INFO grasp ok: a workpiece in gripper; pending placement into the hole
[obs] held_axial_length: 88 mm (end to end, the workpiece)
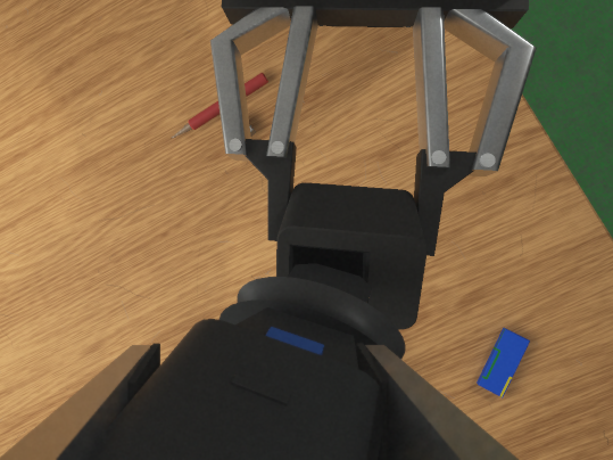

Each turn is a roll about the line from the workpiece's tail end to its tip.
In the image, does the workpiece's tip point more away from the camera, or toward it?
away

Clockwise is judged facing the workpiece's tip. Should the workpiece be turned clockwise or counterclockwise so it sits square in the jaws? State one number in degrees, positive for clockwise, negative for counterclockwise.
7
